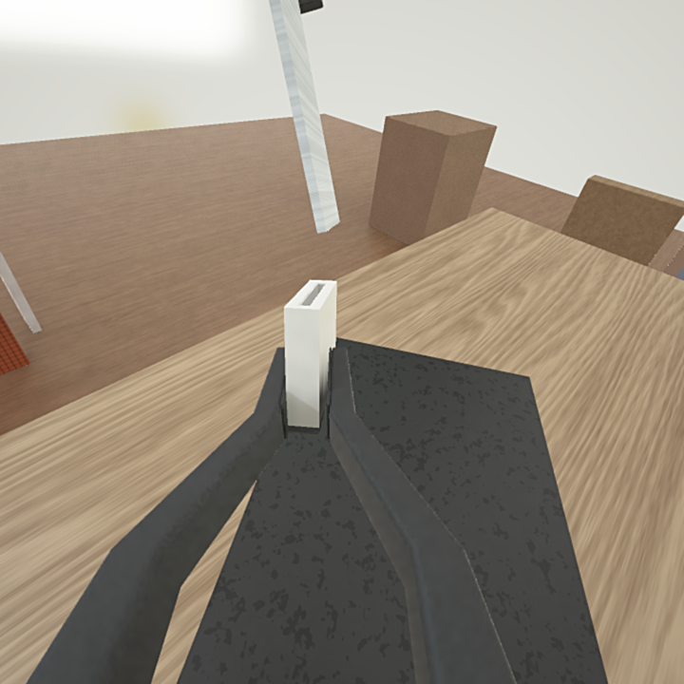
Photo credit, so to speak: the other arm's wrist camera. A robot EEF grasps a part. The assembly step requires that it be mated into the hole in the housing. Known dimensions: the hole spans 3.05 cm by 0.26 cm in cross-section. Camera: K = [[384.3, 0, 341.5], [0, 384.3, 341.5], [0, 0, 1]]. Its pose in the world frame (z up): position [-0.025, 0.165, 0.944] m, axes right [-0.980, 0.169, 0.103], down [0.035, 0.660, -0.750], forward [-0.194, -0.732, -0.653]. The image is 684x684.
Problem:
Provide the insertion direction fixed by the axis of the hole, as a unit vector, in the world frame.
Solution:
[-0.01, 0.37, -0.93]
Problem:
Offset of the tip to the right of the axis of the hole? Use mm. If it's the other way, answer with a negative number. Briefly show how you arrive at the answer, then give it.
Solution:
Tip at [330, 227], hole at [314, 292]
Gap along the axis ≈ 18.5 mm
Pushed straight in, it lands at [329, 293]
Its miss has a component of 14.9 px to the right
Scale that way ≈ 3.41 px/mm
Offset = 14.9 / 3.41 = 4.4 mm
=> 4.4
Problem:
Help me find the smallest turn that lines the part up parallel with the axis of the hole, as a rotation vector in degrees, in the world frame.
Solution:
[-2, -11, -4]
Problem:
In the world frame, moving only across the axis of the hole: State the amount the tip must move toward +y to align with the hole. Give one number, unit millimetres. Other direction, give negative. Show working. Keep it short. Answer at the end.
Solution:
Move to the right ≈ -4.4 mm, along [-0.99, 0.13, 0.06]
Move further from the camera ≈ 0.9 mm, along [-0.15, -0.92, -0.36]
y: -4.4 × 0.13 + 0.9 × -0.92 = -1.4 mm
=> -1.4
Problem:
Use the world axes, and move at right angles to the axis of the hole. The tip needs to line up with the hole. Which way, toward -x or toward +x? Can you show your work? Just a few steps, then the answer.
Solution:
Move to the right ≈ -4.4 mm, along [-0.99, 0.13, 0.06]
Move further from the camera ≈ 0.9 mm, along [-0.15, -0.92, -0.36]
x: -4.4 × -0.99 + 0.9 × -0.15 = 4.2 mm
=> +x
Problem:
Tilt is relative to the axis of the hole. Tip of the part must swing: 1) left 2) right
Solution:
1
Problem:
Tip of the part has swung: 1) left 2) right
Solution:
2
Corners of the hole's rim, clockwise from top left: [318, 282], [326, 282], [309, 305], [299, 305]
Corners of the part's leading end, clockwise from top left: [317, 233], [332, 223], [339, 222], [326, 231]
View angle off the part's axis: 87°
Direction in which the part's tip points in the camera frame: [0.19, 0.92, 0.34]
